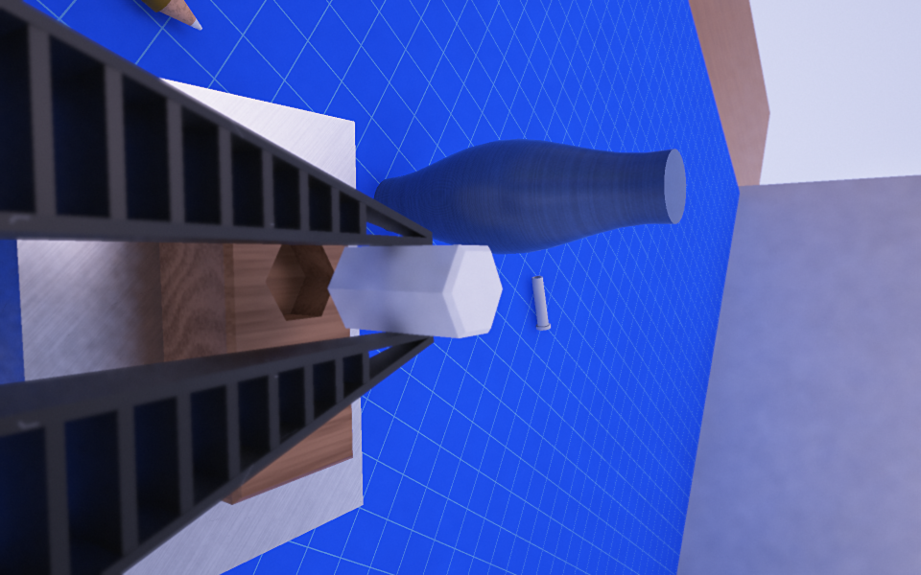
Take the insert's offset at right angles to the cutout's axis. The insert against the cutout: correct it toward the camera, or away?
away
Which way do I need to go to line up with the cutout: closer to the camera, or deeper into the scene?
Deeper into the scene.
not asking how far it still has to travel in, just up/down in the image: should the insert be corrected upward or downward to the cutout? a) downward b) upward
b
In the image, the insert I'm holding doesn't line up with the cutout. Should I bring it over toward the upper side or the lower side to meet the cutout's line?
upper
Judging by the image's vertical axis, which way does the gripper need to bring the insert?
Up
